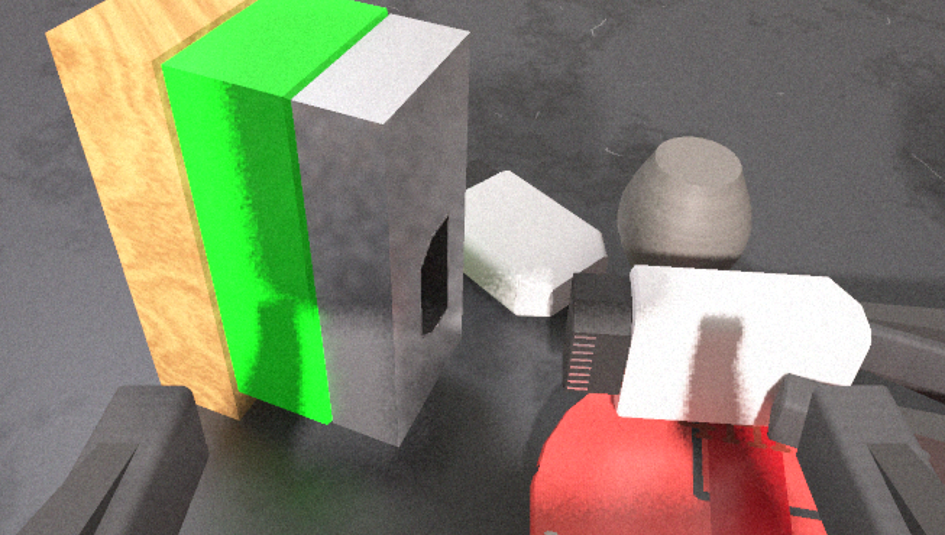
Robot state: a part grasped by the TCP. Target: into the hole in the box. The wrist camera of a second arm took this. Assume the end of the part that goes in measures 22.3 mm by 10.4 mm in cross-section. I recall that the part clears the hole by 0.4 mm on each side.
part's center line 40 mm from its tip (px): [799, 354]
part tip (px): [567, 339]
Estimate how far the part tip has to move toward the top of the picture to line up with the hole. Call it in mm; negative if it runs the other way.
2
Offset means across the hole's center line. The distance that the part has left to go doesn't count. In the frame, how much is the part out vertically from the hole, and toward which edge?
2 mm, toward the bottom edge
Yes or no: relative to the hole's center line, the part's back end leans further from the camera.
yes
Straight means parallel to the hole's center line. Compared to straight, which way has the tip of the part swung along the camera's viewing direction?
Toward the camera
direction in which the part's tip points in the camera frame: [-1.00, -0.06, 0.02]
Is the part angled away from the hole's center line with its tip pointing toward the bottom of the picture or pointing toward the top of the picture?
down
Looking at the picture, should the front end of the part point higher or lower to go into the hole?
higher
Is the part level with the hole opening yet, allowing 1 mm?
no
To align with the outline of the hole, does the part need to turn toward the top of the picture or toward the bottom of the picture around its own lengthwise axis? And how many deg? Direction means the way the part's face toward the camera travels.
up, 2°
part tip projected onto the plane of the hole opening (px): [435, 297]
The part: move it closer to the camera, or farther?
Closer
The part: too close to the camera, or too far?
Too far
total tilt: 18°
